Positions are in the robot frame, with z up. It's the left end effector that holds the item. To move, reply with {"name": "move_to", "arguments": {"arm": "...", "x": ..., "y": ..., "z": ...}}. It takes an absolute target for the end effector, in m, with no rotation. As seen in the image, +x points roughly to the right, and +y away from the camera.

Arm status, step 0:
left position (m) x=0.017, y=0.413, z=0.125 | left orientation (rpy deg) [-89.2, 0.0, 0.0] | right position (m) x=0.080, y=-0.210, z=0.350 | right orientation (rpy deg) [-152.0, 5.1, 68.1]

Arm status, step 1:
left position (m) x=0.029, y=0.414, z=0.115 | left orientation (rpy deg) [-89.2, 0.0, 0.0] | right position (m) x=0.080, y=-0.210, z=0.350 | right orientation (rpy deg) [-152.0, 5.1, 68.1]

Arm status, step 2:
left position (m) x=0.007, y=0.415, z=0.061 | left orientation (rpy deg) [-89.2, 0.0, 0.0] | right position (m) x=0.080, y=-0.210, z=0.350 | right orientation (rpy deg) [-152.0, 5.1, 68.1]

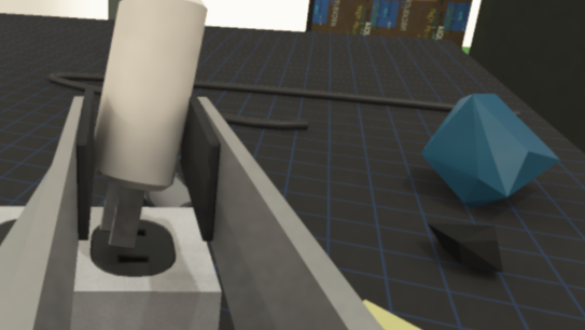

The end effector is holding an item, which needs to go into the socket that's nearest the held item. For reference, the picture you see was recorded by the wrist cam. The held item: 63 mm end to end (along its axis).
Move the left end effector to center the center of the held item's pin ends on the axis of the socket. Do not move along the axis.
{"name": "move_to", "arguments": {"arm": "left", "x": 0.012, "y": 0.419, "z": 0.061}}
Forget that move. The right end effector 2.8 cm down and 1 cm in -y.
{"name": "move_to", "arguments": {"arm": "right", "x": 0.080, "y": -0.220, "z": 0.322}}
